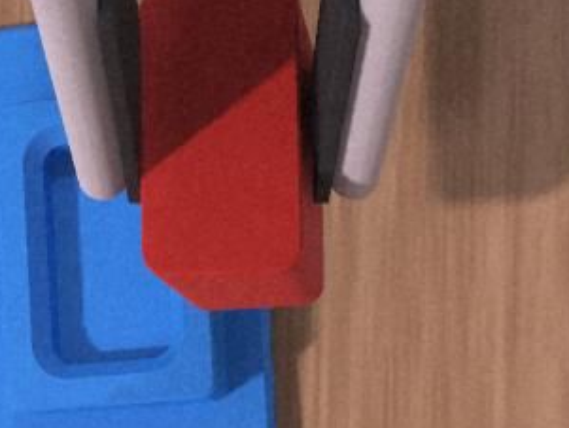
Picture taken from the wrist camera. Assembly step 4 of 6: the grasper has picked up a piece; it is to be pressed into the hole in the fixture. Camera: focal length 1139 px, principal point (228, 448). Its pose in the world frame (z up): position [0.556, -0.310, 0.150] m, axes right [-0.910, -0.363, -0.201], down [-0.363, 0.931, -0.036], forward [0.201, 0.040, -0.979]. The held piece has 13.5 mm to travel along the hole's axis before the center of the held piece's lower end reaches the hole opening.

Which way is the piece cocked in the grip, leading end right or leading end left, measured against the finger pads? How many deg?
11° right

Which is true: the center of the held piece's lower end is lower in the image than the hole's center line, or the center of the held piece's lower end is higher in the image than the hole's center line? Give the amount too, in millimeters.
3.4 mm higher

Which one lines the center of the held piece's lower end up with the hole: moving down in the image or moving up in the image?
Down

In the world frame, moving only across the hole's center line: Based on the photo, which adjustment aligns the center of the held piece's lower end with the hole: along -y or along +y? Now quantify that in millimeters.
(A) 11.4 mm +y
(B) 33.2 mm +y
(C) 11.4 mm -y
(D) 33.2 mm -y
A

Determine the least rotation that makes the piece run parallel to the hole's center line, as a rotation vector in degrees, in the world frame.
[-1, 1, 0]

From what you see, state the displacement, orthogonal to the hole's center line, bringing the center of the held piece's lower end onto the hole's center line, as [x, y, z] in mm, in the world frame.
[19.3, 11.4, 0.0]

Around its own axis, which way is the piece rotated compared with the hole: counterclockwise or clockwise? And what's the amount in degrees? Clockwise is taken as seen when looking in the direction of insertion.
2° clockwise

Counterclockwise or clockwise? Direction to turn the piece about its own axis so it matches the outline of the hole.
Counterclockwise

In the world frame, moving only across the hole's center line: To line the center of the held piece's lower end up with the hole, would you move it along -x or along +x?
+x

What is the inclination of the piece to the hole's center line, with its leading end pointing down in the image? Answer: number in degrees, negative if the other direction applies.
1

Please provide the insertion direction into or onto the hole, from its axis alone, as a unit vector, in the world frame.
[0.00, 0.00, -1.00]

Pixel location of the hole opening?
(101, 246)

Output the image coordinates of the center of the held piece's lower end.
(252, 183)

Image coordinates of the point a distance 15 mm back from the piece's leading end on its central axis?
(228, 141)

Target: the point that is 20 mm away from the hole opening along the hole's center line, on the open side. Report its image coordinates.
(45, 209)

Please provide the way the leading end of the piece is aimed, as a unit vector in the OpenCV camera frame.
[0.18, 0.05, 0.98]

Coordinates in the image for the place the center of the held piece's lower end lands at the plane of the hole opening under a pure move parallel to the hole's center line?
(272, 212)

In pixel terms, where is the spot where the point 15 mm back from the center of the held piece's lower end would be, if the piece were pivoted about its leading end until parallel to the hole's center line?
(225, 143)

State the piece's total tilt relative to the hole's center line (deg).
1
